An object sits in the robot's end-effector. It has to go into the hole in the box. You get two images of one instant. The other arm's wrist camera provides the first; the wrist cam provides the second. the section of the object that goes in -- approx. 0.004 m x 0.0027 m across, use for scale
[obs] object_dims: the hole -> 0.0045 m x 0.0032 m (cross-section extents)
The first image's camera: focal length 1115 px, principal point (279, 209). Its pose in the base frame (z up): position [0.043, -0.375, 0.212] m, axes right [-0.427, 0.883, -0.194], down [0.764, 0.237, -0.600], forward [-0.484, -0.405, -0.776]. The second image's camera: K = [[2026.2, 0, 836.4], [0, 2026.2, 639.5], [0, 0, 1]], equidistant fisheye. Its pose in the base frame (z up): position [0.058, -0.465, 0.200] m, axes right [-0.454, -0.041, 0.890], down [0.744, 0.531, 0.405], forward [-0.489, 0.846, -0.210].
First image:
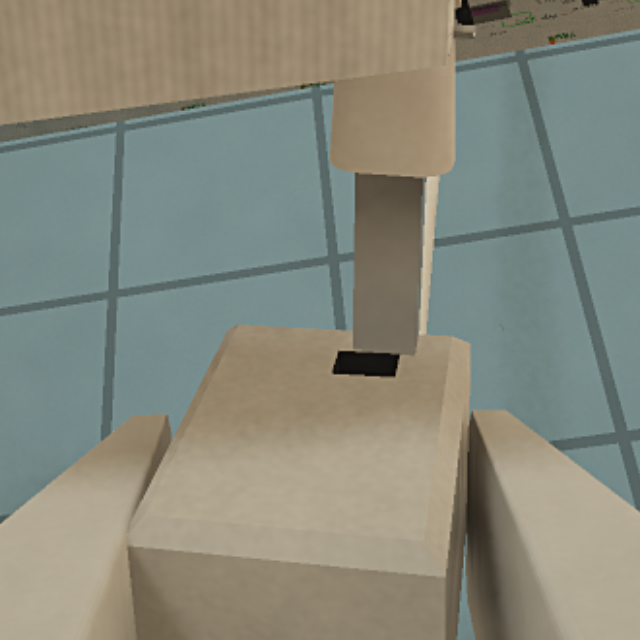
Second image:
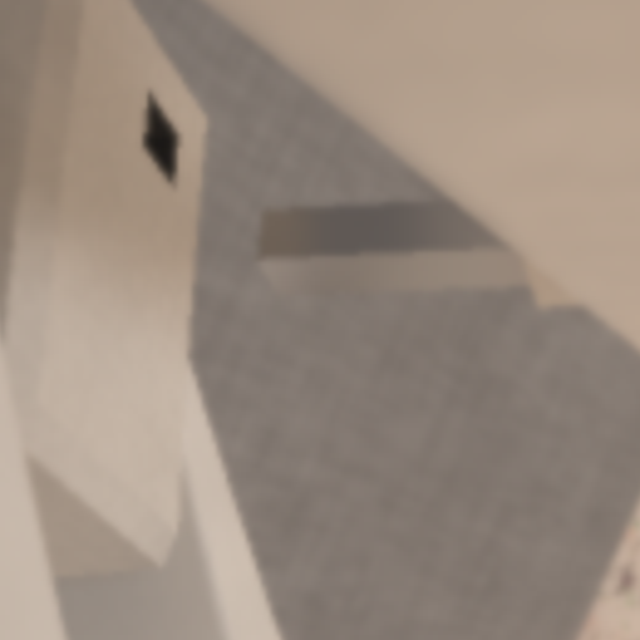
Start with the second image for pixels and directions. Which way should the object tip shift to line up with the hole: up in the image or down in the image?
up

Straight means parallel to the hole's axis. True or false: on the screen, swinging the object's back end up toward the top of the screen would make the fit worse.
False

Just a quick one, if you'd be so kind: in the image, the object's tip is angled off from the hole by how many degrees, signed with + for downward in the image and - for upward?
-3°
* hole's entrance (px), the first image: (366, 363)
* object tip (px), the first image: (386, 341)
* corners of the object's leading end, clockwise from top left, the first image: (358, 328), (419, 333), (415, 356), (352, 350)
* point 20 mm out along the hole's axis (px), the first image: (357, 93)
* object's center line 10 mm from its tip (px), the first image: (390, 200)
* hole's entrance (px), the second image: (161, 140)
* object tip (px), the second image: (269, 253)
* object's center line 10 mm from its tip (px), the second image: (475, 243)
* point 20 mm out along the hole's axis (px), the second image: (565, 91)
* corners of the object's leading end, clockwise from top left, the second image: (261, 209), (282, 247), (277, 296), (256, 260)
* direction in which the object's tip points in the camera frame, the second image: [-1.00, 0.02, 0.00]
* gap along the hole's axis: 5.2 mm
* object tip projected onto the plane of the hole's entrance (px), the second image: (167, 265)
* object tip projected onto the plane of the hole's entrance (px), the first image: (387, 411)

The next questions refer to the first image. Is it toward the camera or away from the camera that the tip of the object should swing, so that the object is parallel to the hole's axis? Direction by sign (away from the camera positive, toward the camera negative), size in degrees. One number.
-3
